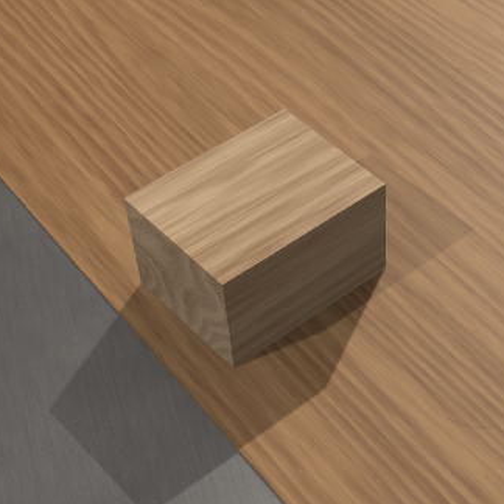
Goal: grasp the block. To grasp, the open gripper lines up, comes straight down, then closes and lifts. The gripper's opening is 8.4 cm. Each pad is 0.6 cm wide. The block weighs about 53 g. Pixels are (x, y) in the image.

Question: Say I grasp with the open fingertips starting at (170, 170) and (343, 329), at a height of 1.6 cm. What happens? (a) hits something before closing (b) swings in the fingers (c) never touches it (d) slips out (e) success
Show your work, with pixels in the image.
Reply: Way in: clear.
The fingers overlap it by 1.9 cm from their tips.
Width at the pads: 4.4 cm
Once gripped, the pads press on it head-on.
Weight: about 53 g
Center of mass: (259, 234), 0.4 cm horizontally from the middle of where it's gripped
The pads can hold that.
Answer: e
